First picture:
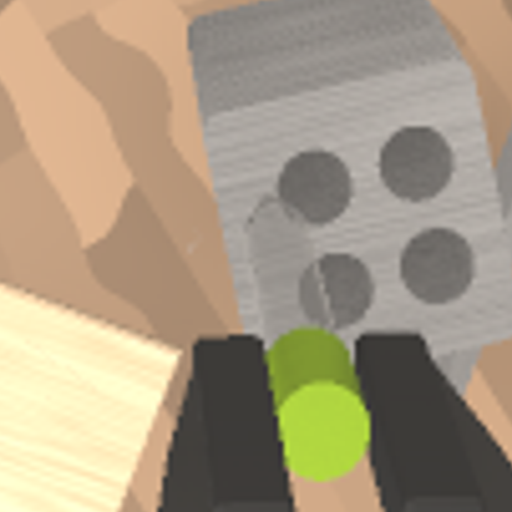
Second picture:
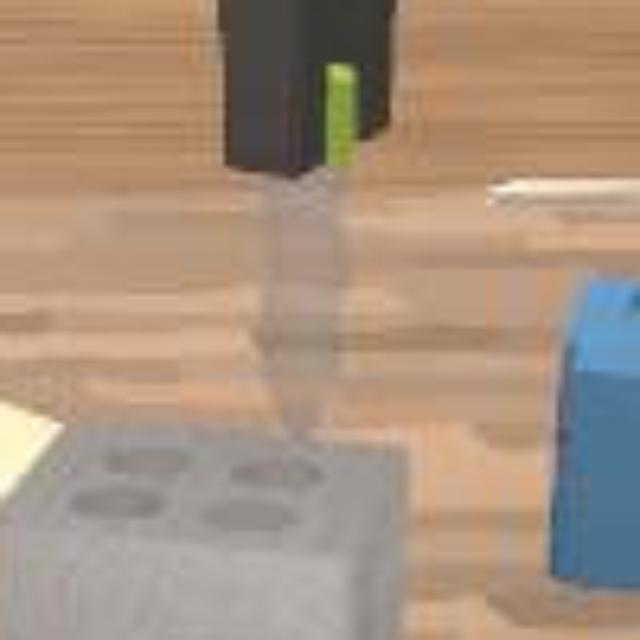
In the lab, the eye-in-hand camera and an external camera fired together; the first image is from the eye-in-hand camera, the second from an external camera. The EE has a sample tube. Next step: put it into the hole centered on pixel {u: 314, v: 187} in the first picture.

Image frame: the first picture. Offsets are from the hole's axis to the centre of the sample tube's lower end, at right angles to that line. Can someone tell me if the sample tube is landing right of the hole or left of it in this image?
It's landing left of it.
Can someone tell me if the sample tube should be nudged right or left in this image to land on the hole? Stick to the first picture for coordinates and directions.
It should be nudged right.
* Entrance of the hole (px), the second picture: (277, 473)
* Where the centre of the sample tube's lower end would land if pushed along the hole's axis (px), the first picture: (266, 192)
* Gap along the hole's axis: 2.0 mm
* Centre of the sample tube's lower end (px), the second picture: (298, 438)
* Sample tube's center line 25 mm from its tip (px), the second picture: (304, 217)
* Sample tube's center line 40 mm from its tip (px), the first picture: (320, 426)
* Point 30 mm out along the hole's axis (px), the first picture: (360, 340)
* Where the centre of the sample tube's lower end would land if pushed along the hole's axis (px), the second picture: (297, 456)
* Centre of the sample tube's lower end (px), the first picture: (268, 201)
